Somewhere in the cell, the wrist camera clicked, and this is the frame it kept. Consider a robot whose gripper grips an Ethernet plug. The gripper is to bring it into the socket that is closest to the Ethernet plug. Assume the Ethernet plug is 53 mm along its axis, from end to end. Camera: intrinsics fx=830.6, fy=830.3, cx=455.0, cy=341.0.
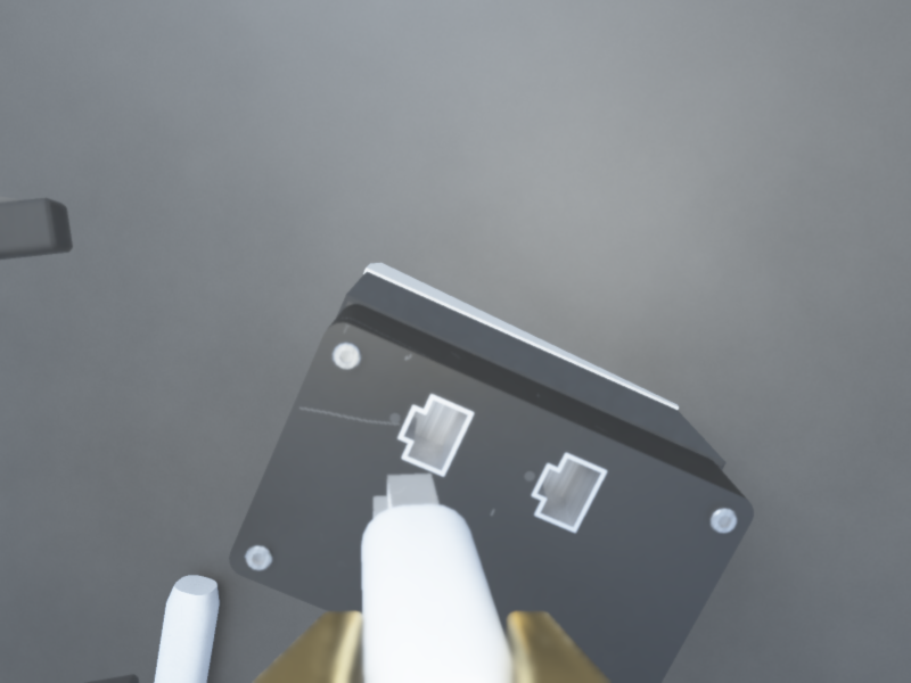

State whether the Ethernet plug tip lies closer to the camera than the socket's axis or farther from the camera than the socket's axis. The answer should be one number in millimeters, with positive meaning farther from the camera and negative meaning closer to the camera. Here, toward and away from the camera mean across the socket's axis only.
2.8
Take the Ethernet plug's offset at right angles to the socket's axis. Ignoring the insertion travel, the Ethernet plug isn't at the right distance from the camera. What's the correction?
Bring it closer to the camera.
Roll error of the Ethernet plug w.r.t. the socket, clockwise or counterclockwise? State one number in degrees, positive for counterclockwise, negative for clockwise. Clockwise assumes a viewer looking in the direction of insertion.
24
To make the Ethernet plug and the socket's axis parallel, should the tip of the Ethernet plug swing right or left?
right
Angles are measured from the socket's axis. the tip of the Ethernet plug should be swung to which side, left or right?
right
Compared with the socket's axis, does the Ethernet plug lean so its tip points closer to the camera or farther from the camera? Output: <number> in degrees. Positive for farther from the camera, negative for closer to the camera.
1
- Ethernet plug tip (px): [409, 509]
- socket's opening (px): [437, 435]
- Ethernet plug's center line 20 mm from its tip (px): [419, 569]
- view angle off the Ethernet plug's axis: 23°
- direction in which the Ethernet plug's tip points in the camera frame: [-0.12, -0.19, 0.97]
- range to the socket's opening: 15.7 cm
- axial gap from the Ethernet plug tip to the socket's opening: 29.1 mm
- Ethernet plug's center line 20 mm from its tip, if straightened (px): [401, 571]
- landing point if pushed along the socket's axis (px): [418, 448]
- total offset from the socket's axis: 4.4 mm
